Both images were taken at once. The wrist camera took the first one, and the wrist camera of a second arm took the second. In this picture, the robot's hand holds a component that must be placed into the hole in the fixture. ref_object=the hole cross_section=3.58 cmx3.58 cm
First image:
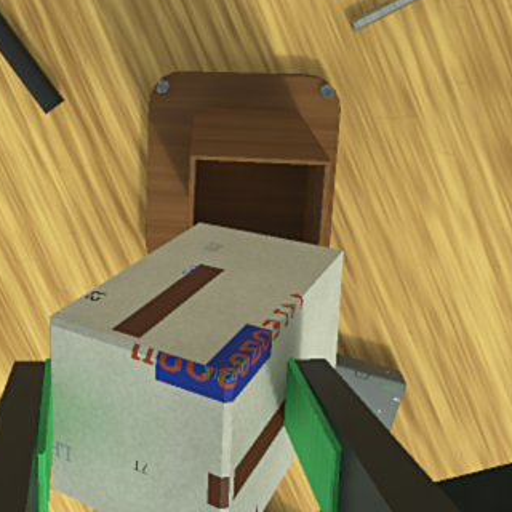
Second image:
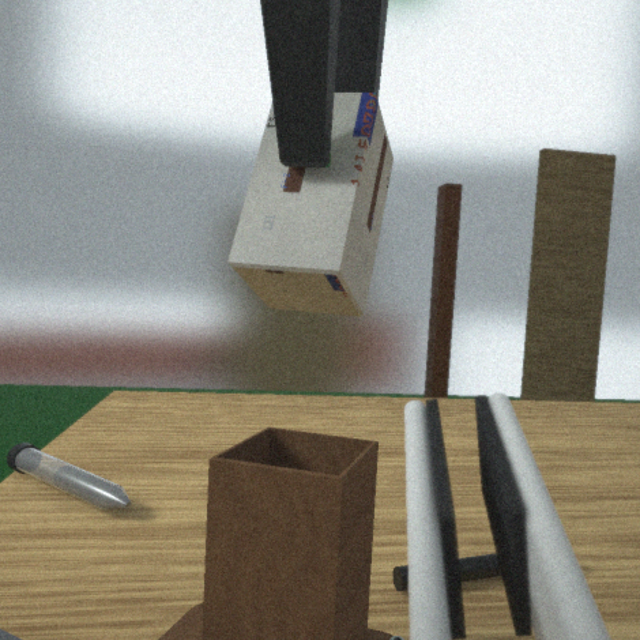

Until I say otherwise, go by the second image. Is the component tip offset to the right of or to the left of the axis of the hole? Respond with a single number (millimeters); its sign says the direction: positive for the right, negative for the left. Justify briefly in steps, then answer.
Tip at x=299, y=293, hole at x=300, y=448
Gap along the axis ≈ 46.4 mm
Pushed straight in, it lands at x=291, y=447
Its miss has a component of 8.5 px to the left
Scale that way ≈ 3.36 px/mm
Offset = 8.5 / 3.36 = 2.5 mm
=> -2.5
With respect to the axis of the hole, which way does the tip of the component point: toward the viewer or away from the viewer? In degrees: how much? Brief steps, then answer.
If it were straight, the component would be seen about 88° from end-on
It's seen about 110° from end-on
Its back end leans 110 - 88 = 22° away from the viewer, so its tip points toward the viewer
=> 22° toward
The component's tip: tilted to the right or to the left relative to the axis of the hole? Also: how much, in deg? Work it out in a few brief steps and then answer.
Tip at x=299, y=293
50 mm back along its center line: x=332, y=151
If it were straight, that would be at x=308, y=120
The difference has a component of 26.4 px to the right
At about 3.29 px/mm, that's 26.4 / 3.29 = 8.0 mm
Its back end leans asin(8.0 / 50) = 9° that way, so its tip points to the left
=> 9° left
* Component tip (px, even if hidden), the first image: x=265, y=303
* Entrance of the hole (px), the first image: x=255, y=222
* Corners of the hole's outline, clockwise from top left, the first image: x=194, y=159, x=325, y=165, x=316, y=285, x=190, y=276
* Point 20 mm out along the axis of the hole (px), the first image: x=260, y=248
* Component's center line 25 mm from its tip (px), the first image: x=220, y=348
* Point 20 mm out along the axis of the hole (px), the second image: x=303, y=382
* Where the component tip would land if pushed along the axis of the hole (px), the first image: x=253, y=231
